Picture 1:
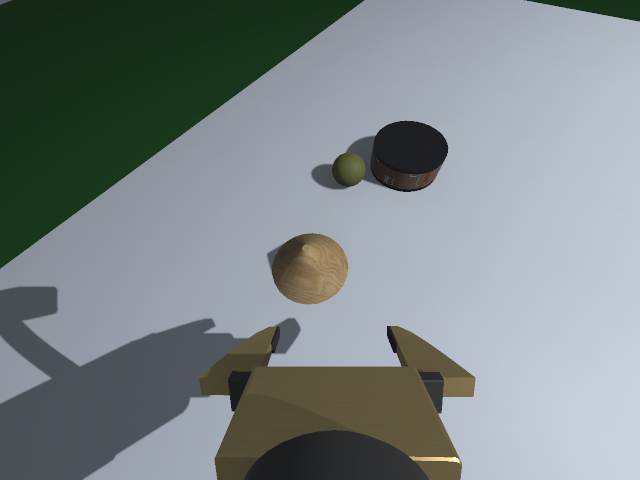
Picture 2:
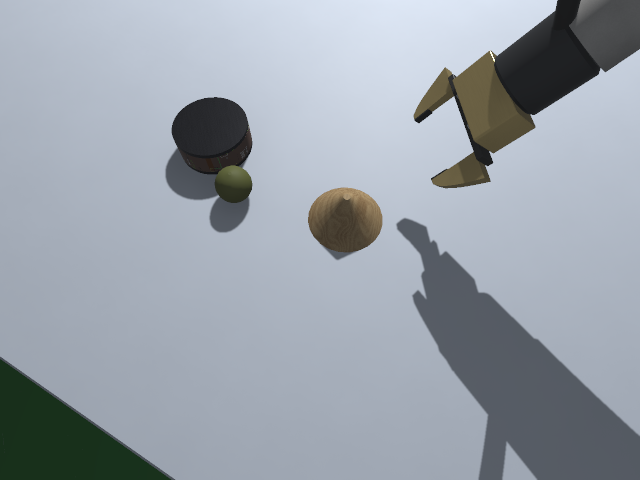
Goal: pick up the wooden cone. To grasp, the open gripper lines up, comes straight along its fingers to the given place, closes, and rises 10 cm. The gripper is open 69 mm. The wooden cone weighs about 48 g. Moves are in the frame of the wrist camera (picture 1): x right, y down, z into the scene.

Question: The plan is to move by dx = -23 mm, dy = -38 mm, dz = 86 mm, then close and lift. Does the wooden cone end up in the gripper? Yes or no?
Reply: No

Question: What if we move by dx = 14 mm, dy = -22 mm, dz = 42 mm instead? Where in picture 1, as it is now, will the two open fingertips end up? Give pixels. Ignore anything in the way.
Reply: [305, 286] and [390, 285]
